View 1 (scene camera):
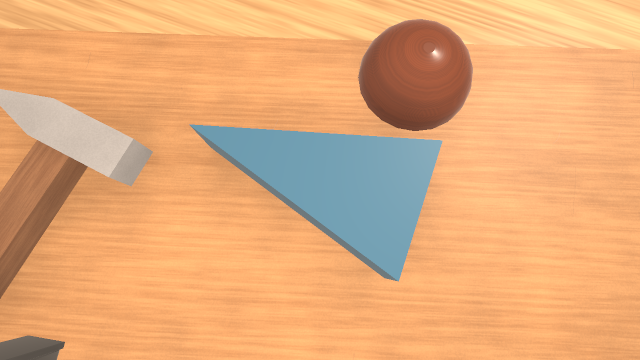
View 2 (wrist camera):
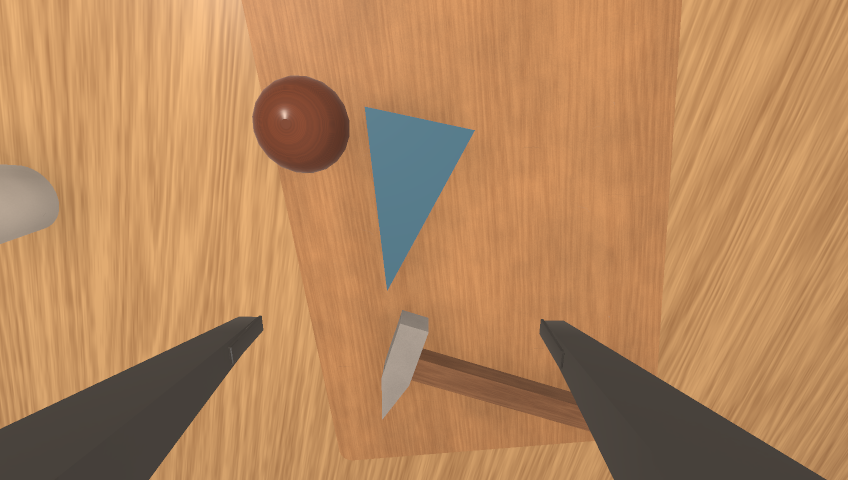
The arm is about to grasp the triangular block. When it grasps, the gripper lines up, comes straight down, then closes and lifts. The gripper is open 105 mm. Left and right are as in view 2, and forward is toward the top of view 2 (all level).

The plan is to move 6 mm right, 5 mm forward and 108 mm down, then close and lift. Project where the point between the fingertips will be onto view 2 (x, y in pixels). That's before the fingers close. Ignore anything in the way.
(421, 237)

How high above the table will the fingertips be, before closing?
16 mm

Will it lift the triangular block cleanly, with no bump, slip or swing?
Yes

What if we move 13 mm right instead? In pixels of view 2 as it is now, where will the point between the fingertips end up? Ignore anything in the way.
(433, 324)

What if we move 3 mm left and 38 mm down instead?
(401, 285)
